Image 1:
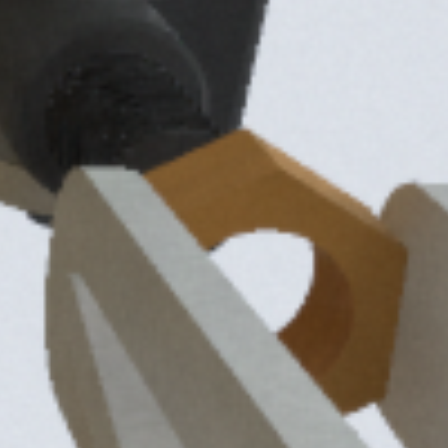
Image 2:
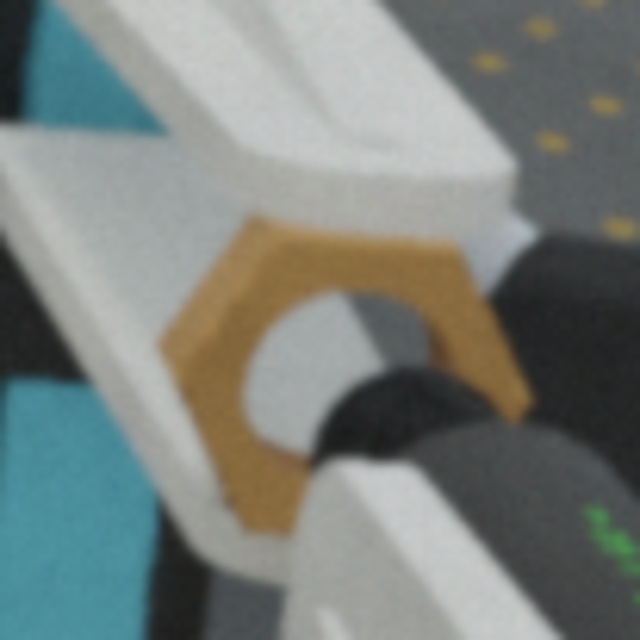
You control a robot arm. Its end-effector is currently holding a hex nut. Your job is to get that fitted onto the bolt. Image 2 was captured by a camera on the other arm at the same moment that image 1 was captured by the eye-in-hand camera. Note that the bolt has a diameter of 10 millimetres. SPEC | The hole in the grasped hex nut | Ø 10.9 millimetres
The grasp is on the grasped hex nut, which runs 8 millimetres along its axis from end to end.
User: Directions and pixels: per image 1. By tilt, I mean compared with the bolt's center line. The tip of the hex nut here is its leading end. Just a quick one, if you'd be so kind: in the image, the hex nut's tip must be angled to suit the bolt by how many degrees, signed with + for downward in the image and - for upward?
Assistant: -3°

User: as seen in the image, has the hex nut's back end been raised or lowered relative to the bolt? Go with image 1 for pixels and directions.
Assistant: it's been raised.
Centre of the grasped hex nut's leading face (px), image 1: [223, 269]
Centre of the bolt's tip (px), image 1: [175, 199]
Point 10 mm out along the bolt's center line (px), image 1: [220, 258]
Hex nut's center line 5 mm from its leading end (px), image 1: [244, 298]
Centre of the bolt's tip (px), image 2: [405, 456]
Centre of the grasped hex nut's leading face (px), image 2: [352, 393]
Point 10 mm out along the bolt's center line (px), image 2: [362, 397]
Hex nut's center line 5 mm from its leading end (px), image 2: [336, 371]
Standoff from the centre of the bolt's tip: 11 mm
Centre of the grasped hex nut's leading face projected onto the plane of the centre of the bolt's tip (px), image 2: [397, 456]
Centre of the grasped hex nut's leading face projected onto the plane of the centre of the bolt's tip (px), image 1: [174, 204]

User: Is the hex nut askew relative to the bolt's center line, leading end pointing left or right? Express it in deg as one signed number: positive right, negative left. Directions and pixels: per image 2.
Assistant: -3
